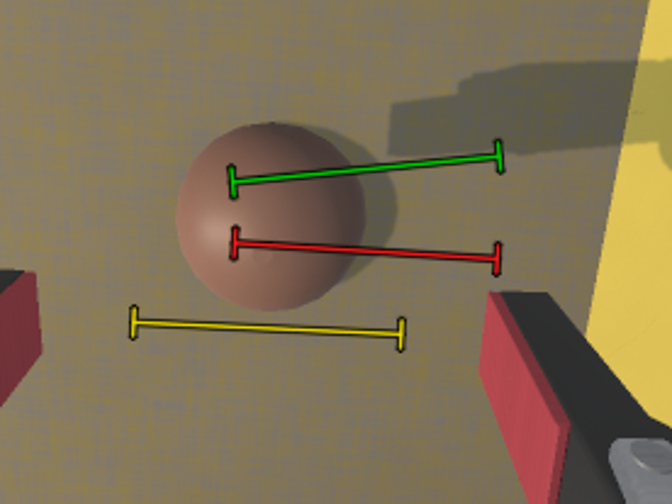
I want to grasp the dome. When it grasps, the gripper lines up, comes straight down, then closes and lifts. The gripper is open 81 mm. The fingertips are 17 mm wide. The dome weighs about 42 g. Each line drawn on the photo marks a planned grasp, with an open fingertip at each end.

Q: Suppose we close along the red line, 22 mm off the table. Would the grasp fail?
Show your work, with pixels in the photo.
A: Open fingertips: (234, 243) and (497, 258)
Way in: a finger hits the dome at (229, 251).
Answer: Yes
